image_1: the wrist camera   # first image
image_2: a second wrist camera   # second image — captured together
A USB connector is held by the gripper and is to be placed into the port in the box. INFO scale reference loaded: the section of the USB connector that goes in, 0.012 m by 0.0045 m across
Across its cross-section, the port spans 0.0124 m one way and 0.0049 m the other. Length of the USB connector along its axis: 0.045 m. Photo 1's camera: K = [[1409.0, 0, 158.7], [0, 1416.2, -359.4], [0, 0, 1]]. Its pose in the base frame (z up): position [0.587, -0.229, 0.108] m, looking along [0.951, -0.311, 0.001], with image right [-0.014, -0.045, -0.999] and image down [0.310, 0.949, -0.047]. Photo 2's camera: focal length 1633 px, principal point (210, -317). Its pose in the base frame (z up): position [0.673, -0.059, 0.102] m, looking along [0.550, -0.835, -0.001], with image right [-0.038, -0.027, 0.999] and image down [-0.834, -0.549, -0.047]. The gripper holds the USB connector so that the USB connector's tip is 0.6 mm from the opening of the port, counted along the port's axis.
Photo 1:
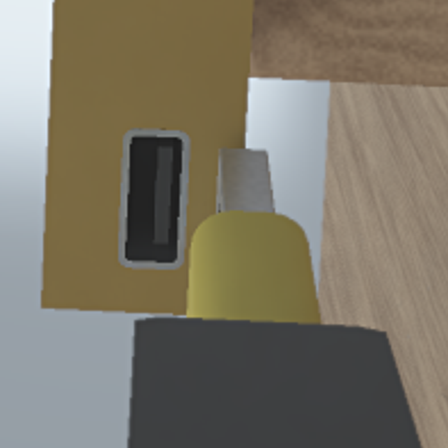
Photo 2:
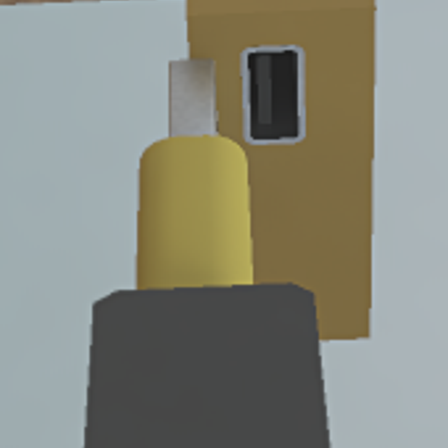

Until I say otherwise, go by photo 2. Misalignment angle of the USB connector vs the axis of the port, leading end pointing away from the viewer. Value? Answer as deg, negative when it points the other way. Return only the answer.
4
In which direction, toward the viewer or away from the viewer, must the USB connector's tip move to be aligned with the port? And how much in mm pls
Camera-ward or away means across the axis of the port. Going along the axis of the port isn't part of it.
0.0 mm
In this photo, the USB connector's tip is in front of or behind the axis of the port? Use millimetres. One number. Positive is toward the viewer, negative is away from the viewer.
0.0
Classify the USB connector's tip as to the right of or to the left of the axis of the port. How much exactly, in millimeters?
8.1 mm left
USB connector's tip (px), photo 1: (239, 206)
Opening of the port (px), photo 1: (153, 199)
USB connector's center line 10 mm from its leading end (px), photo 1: (245, 273)
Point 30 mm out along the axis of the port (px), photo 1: (149, 409)
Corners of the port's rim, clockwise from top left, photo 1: (130, 135), (183, 137), (176, 262), (124, 260)
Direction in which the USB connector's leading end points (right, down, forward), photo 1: [0.01, -0.19, 0.98]
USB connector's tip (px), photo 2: (194, 104)
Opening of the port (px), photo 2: (273, 95)
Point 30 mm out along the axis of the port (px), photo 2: (293, 355)
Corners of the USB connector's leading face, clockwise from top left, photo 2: (168, 58), (213, 56), (218, 147), (174, 149)
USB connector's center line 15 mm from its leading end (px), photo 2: (195, 215)
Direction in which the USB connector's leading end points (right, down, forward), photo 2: [-0.02, -0.46, 0.89]
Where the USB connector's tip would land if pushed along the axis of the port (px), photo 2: (194, 99)
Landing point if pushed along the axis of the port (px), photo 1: (239, 202)
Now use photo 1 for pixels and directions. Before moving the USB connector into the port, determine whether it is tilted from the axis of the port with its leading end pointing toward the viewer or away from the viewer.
Toward
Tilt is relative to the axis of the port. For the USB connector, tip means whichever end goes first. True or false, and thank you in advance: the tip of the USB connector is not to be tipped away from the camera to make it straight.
False
